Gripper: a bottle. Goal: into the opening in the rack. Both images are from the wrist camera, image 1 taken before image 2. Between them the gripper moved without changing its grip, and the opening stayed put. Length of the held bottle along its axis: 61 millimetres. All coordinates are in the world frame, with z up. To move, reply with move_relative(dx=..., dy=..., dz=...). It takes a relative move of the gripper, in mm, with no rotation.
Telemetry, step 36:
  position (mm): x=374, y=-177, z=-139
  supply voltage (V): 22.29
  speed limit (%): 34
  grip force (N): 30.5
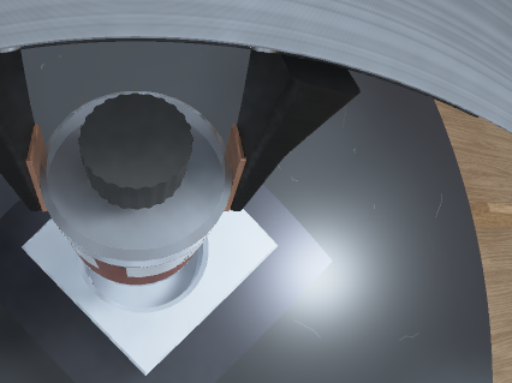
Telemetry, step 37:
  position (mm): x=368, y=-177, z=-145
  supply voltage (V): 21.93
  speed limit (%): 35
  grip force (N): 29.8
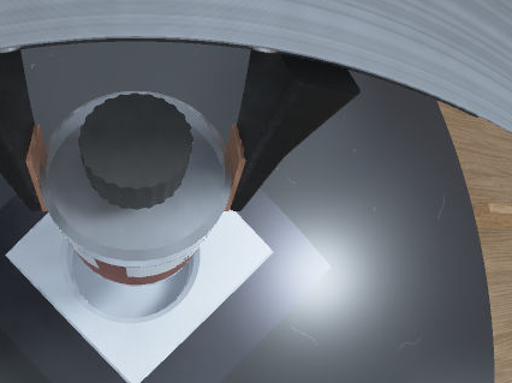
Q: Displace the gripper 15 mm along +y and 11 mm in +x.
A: move_relative(dx=11, dy=15, dz=0)

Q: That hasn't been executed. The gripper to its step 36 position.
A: move_relative(dx=6, dy=0, dz=6)
